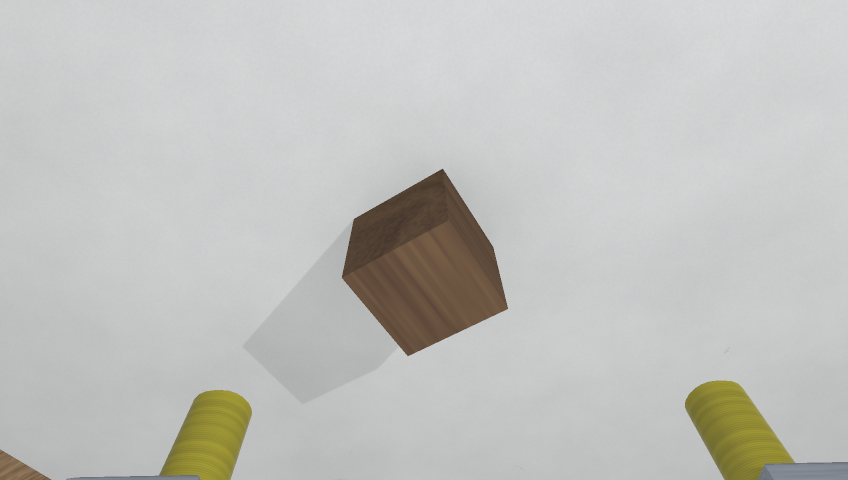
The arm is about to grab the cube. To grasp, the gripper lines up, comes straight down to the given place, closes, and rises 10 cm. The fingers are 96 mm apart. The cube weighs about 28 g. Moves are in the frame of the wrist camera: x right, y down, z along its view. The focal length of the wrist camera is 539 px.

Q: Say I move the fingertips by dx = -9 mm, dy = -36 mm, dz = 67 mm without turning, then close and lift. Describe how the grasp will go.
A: It's held firmly, and lifts cleanly.

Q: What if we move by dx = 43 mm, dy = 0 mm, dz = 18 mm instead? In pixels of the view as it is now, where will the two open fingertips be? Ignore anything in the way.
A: (444, 384) and (818, 377)

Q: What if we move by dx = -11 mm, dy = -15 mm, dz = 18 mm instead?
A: (231, 327) and (606, 320)

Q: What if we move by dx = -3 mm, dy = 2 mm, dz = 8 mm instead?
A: (248, 405) and (655, 397)
